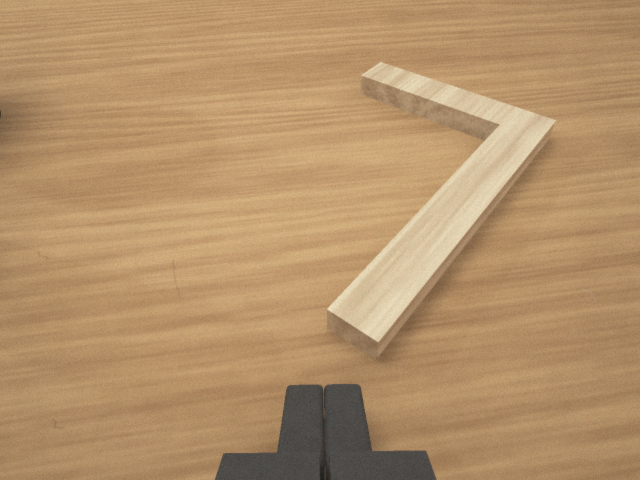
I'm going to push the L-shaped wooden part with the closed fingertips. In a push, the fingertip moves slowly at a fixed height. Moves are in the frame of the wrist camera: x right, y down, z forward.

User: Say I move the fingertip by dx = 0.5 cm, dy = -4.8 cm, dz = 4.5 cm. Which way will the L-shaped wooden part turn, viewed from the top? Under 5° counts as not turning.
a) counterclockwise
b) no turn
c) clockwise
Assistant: c
